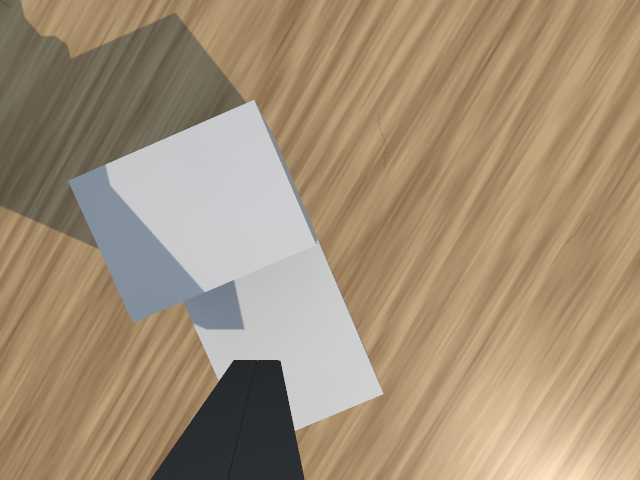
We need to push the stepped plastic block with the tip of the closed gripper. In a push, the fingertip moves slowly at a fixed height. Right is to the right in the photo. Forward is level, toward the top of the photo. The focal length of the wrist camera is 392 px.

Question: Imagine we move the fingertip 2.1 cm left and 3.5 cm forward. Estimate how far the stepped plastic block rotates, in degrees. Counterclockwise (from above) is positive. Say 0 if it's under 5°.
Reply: -19

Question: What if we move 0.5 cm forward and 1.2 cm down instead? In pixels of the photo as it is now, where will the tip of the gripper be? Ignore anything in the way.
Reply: [265, 348]

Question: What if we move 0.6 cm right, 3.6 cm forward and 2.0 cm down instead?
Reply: [286, 245]

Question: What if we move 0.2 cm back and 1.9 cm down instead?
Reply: [268, 361]

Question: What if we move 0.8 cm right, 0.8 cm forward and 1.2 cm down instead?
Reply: [292, 339]

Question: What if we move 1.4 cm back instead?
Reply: [260, 429]

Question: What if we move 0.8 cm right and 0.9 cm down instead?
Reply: [291, 367]
